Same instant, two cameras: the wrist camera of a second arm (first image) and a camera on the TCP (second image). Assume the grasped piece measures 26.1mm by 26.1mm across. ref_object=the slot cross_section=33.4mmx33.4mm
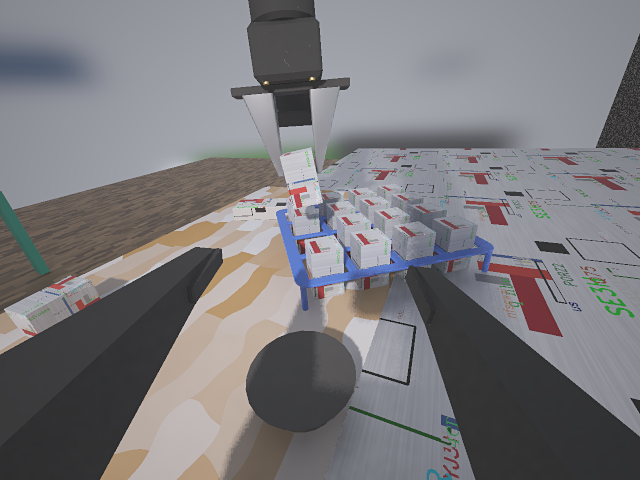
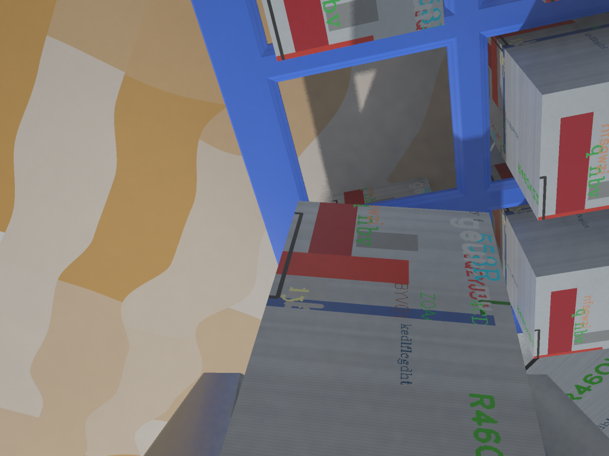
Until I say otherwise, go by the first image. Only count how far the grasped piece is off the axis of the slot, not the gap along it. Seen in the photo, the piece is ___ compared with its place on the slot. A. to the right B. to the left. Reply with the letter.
B
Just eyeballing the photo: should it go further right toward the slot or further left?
It should go further right.
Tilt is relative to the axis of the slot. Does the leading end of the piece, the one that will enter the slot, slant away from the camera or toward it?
toward
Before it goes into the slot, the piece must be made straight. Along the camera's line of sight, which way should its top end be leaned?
Toward the camera
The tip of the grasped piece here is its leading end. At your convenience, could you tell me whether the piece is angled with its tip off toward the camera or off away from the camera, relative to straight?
Toward
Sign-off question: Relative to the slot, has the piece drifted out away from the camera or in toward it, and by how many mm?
In toward the camera, 0.6 mm
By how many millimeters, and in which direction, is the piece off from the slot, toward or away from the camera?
0.6 mm toward the camera
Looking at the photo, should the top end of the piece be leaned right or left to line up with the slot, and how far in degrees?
Right, 8°
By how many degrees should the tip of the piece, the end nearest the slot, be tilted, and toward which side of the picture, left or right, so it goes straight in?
8° to the left
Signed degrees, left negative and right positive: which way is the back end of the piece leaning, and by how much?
-8°
